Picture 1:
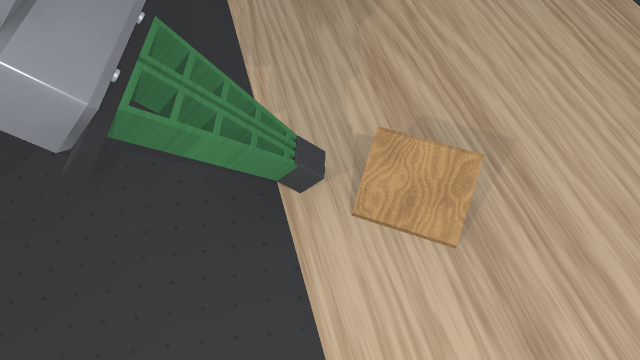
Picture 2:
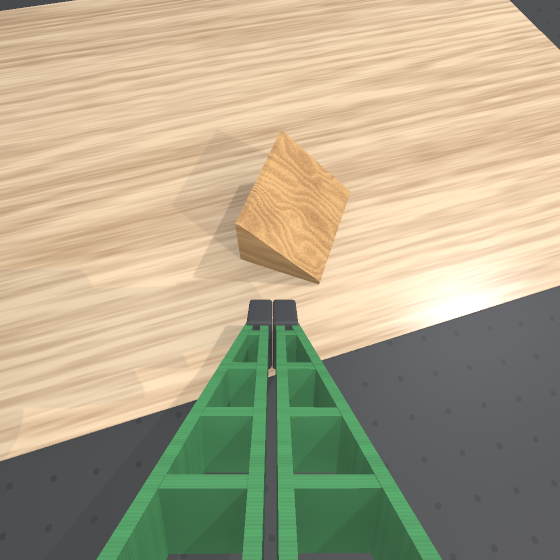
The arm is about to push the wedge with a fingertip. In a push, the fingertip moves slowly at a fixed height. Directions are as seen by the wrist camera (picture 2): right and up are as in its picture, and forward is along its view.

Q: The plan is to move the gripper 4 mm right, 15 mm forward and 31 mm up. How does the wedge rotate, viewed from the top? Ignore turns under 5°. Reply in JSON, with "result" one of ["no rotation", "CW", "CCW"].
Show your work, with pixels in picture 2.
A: The push goes from [272, 321] to [282, 247].
In picture 2, it goes mostly up.
The center of mass is at [288, 210].
The push's line passes through the center of mass.
Pushing up, through the center of mass, slides it with almost no turn.
Answer: {"result": "no rotation"}
